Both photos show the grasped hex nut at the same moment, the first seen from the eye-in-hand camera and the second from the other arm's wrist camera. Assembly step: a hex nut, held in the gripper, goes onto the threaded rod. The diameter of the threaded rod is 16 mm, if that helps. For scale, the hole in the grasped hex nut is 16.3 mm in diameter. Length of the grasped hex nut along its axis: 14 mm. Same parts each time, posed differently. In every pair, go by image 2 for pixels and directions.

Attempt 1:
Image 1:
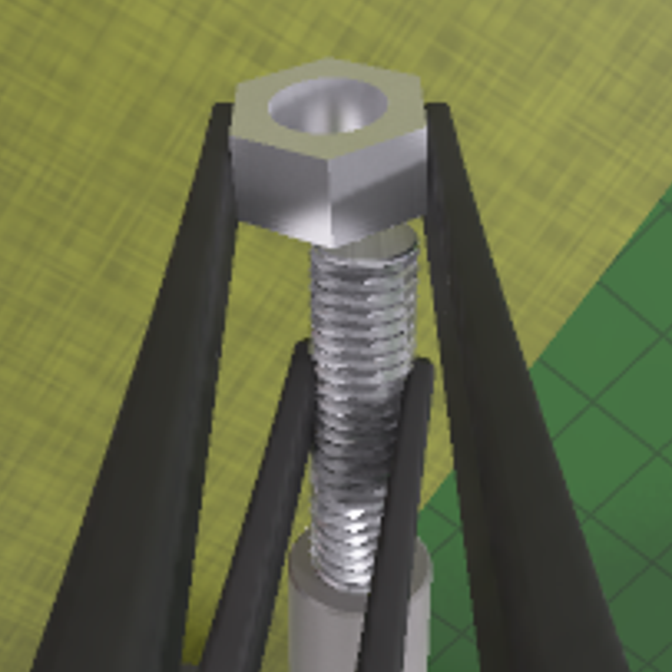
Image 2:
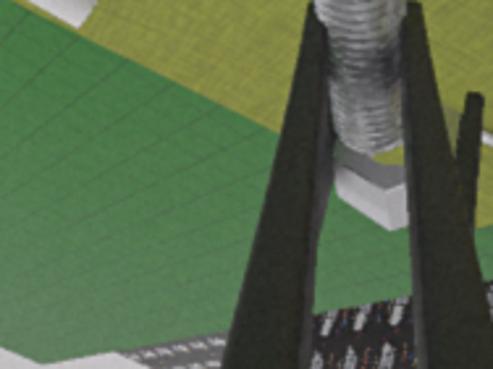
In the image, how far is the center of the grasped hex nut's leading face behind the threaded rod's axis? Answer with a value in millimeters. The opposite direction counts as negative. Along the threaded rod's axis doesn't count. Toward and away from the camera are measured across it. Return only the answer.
0.7
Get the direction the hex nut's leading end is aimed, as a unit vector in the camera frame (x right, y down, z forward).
[-0.10, -0.74, -0.67]

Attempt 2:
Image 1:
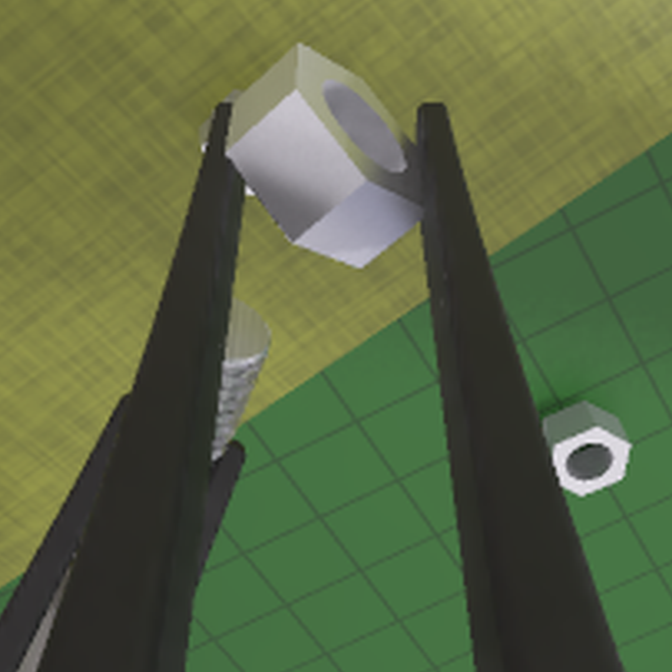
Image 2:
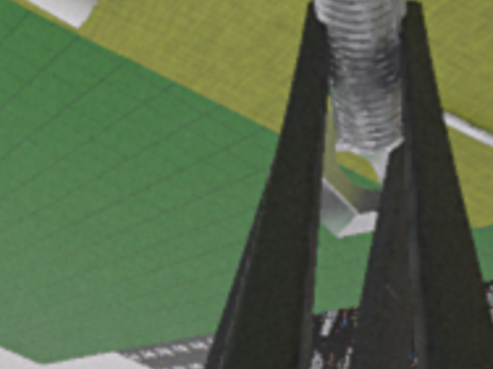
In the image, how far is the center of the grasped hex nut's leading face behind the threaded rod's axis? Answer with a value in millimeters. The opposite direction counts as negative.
6.2
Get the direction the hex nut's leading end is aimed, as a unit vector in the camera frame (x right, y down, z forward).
[0.36, -0.56, -0.75]
